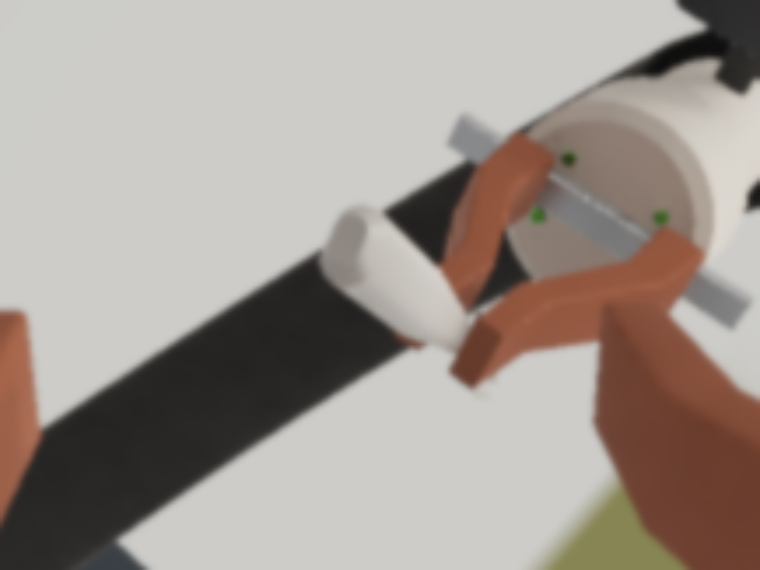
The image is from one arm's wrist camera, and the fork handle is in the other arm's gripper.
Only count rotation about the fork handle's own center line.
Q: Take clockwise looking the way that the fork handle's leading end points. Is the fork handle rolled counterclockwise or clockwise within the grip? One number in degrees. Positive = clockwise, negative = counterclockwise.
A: 13
